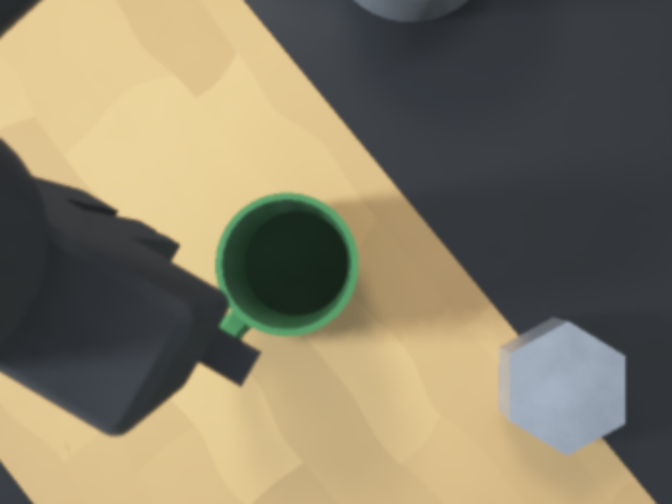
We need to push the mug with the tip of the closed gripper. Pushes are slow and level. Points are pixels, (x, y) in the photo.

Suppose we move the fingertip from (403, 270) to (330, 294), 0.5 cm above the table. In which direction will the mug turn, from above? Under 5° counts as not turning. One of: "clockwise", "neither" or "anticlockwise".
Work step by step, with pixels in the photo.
In the photo, it goes mostly left.
The center of mass is at (285, 272). Projected to the push's height, it's at (289, 271).
The push's line passes below the center of mass.
Pushing left, below the center of mass, turns it clockwise.
Answer: clockwise
